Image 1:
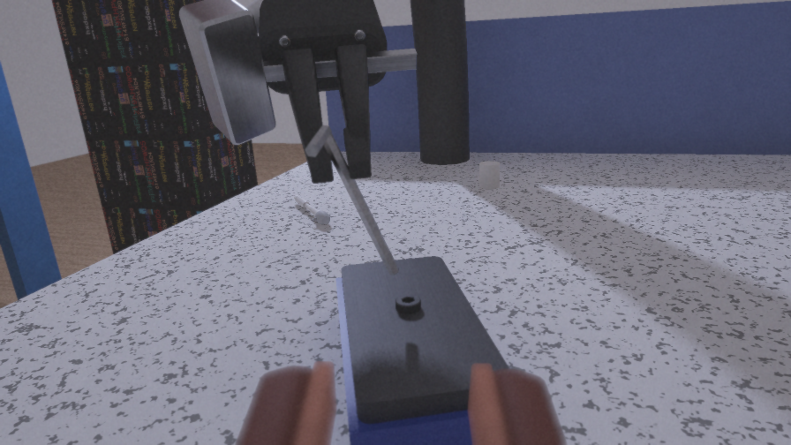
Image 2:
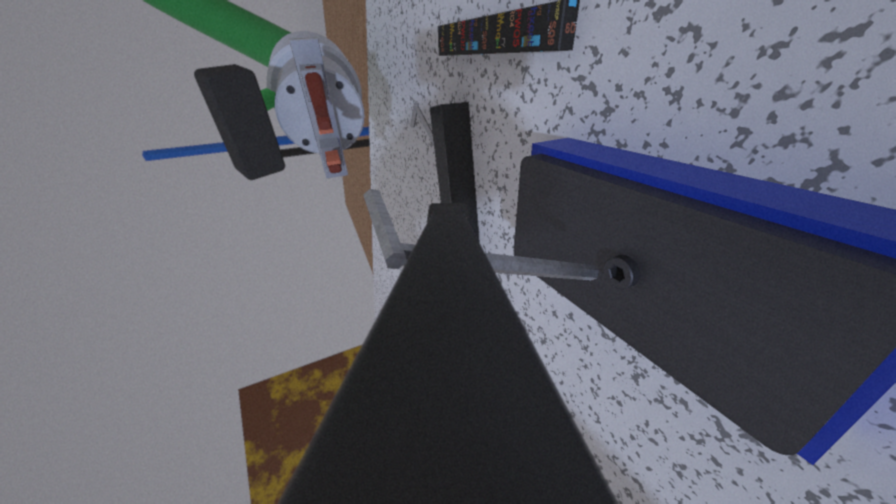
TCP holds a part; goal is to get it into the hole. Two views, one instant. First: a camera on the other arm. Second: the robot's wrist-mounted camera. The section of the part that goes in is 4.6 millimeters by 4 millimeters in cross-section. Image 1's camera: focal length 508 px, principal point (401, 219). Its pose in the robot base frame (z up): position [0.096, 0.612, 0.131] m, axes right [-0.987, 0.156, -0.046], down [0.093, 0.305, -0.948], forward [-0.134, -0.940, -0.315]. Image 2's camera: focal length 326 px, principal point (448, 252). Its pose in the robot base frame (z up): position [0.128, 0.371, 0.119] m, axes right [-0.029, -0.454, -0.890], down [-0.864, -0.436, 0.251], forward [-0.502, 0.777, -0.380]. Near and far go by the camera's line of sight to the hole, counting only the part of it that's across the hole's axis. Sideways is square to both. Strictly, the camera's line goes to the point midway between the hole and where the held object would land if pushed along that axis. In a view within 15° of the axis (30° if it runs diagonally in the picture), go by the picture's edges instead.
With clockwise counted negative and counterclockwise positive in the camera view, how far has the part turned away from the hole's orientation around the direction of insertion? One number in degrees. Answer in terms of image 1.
-13°
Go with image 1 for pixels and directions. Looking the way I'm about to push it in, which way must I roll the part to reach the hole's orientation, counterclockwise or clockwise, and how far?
Counterclockwise, 13°.
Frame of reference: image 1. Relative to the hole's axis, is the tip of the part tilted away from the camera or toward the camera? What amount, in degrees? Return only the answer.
Away, 5°
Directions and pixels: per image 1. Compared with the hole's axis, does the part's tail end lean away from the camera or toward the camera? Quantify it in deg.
Toward, 5°
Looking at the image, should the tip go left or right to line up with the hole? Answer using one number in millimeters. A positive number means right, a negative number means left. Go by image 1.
5
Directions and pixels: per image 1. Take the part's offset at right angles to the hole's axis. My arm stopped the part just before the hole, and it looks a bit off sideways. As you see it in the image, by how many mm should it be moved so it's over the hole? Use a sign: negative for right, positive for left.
-5 mm
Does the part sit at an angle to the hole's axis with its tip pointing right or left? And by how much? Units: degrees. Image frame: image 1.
Right, 21°
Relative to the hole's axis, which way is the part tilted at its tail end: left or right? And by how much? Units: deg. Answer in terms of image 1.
Left, 21°
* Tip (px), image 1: (394, 272)
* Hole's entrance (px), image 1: (408, 299)
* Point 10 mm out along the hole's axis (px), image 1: (407, 277)
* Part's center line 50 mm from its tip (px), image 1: (340, 164)
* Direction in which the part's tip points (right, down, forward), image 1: [0.40, 0.84, 0.37]
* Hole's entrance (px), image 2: (616, 273)
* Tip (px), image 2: (592, 272)
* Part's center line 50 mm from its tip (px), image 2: (449, 259)
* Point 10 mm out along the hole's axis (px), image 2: (594, 282)
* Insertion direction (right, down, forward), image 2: [0.89, -0.25, 0.38]
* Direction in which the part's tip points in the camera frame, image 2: [0.85, 0.09, 0.51]
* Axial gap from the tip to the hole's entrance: 13 mm
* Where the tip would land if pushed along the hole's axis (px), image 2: (622, 261)
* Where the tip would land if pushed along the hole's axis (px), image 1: (396, 300)
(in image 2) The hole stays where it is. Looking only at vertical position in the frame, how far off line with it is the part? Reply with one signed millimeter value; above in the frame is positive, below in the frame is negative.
+3 mm
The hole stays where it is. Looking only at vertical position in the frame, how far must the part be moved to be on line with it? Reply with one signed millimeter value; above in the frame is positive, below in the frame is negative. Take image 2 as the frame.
-3 mm
